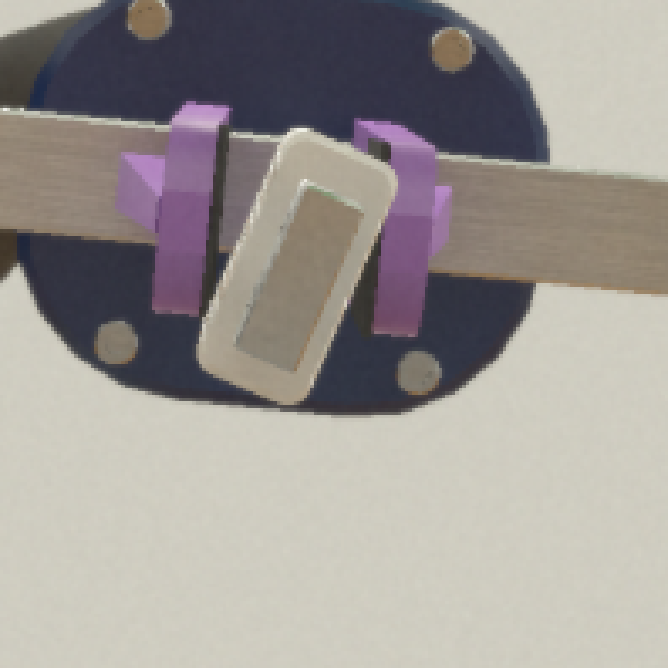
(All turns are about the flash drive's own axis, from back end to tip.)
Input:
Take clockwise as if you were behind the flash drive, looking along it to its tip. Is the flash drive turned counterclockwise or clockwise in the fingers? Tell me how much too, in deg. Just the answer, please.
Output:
Counterclockwise, 17.6°
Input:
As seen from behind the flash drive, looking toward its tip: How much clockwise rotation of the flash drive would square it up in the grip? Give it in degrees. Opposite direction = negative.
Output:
17.6
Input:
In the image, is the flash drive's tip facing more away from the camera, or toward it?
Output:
Toward
